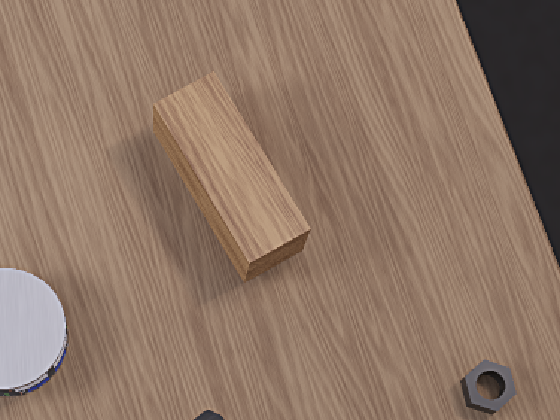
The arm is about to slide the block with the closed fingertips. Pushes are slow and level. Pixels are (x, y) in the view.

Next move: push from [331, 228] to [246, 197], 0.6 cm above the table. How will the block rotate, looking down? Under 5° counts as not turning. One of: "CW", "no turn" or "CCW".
CW
